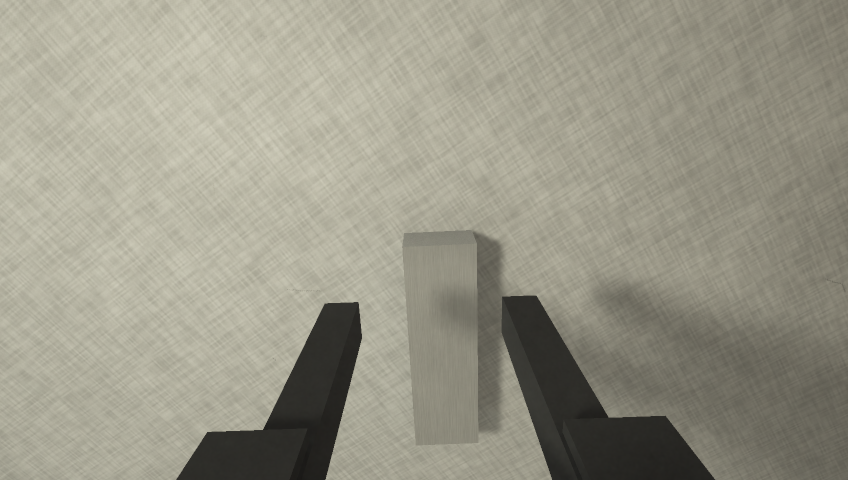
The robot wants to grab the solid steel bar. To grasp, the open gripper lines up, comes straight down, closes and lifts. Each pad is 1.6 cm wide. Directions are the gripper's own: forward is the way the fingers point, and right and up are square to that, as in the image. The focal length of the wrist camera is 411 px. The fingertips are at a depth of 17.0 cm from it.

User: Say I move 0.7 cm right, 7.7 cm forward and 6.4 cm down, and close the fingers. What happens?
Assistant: It's held firmly, and lifts cleanly.
